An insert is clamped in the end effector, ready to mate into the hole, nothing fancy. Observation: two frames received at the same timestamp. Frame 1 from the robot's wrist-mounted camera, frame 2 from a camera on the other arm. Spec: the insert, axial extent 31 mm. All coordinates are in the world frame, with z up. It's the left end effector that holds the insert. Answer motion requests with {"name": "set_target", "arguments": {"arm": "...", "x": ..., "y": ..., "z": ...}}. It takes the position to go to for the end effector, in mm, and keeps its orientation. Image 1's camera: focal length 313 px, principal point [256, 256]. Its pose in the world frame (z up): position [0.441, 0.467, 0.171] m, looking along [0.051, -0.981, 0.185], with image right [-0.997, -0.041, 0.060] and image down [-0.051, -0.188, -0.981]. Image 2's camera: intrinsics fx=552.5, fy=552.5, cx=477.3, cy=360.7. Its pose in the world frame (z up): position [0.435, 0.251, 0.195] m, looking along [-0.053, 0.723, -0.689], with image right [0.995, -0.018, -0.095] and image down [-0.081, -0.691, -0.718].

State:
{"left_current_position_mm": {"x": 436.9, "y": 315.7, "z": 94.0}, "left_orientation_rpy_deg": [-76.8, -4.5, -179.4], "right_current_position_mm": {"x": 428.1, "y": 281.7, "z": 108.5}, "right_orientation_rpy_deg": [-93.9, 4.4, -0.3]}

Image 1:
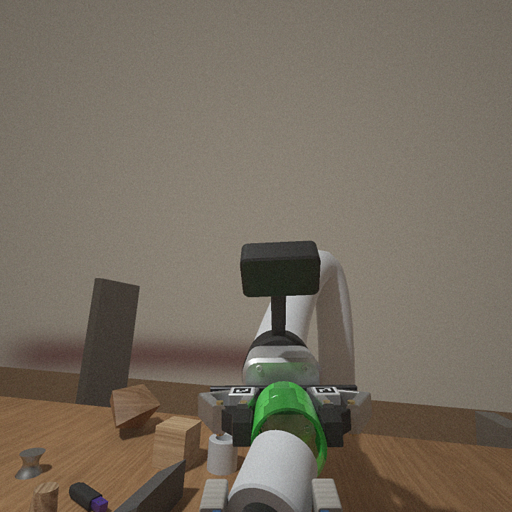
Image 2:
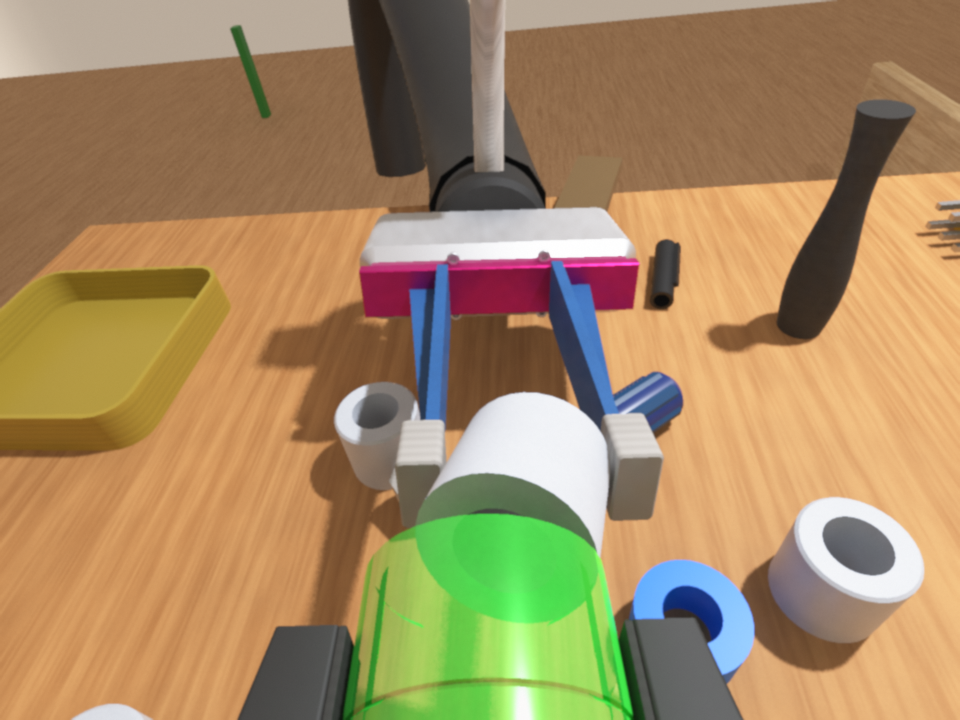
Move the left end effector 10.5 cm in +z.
{"name": "set_target", "arguments": {"arm": "left", "x": 436.9, "y": 315.7, "z": 199.0}}
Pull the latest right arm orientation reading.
[-93.9, 4.4, -0.3]
